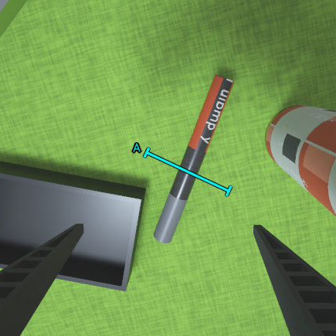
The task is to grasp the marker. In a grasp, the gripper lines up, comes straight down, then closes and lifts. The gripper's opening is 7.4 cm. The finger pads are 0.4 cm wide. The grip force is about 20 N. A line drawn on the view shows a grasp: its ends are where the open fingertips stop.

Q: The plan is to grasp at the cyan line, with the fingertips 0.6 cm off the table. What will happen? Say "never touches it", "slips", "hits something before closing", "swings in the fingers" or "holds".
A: holds
